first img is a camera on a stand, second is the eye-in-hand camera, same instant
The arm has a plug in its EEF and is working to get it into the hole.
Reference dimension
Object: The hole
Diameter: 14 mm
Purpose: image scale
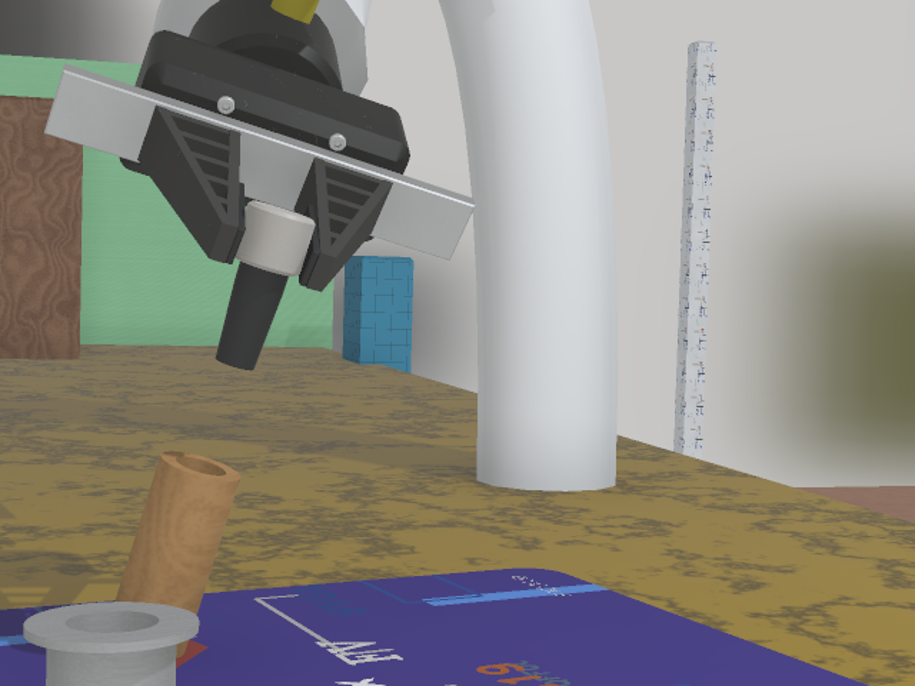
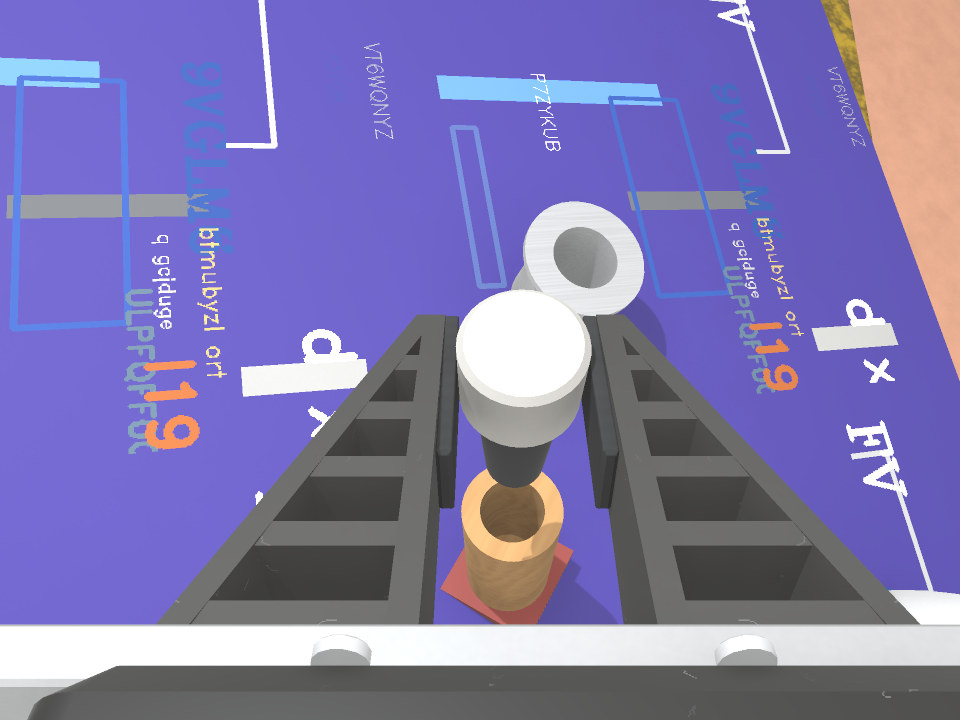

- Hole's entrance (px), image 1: (201, 466)
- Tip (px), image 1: (234, 363)
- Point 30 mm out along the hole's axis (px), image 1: (234, 360)
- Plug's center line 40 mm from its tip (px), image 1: (279, 220)
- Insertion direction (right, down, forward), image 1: [-0.31, 0.94, 0.11]
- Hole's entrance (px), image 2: (512, 510)
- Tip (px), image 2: (514, 460)
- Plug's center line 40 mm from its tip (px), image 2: (523, 352)
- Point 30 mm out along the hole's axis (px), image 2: (516, 458)
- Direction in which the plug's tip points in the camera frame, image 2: [0.00, 0.49, 0.87]
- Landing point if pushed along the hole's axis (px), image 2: (510, 510)
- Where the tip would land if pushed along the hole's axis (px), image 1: (202, 466)
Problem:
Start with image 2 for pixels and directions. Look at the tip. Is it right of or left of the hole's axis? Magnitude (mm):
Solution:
0 mm
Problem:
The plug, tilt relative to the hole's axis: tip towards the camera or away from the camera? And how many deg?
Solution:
0 degrees
